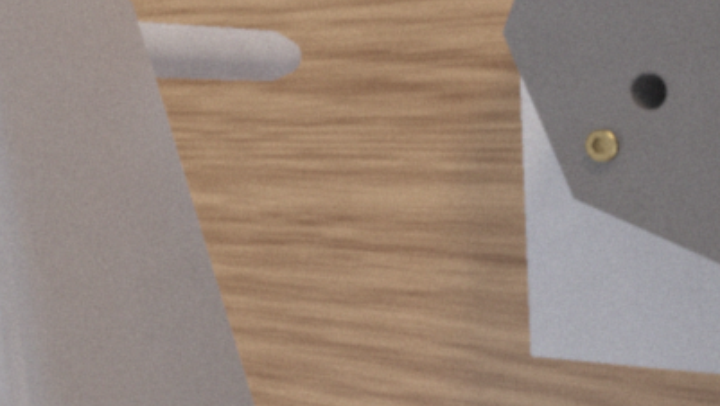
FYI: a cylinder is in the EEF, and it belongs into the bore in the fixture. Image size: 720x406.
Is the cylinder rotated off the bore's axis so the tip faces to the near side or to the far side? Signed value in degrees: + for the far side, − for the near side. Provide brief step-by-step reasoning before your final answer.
Tip at [288, 56]
10 mm back along its center line: [211, 53]
If it were straight, that would be at [216, 49]
The difference has a component of 4.7 px to the far side
At about 9.61 px/mm, that's 4.7 / 9.61 = 0.5 mm
Its rear end leans asin(0.5 / 10) = 3° that way, so its tip points to the near side
=> -3
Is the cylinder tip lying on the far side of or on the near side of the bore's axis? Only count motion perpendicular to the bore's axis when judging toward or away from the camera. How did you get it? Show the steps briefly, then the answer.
Tip at [288, 56], bore at [647, 91]
Gap along the axis ≈ 75.4 mm
Pushed straight in, it lands at [641, 94]
Its miss has a component of 5.8 px to the far side
Scale that way ≈ 7.91 px/mm
Offset = 5.8 / 7.91 = 0.7 mm
=> Far side
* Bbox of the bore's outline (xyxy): [629, 73, 666, 110]
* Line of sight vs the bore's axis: 22°
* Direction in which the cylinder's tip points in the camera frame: [0.71, 0.07, 0.70]
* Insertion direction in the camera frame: [0.67, 0.11, 0.73]
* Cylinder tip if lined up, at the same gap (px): [295, 53]
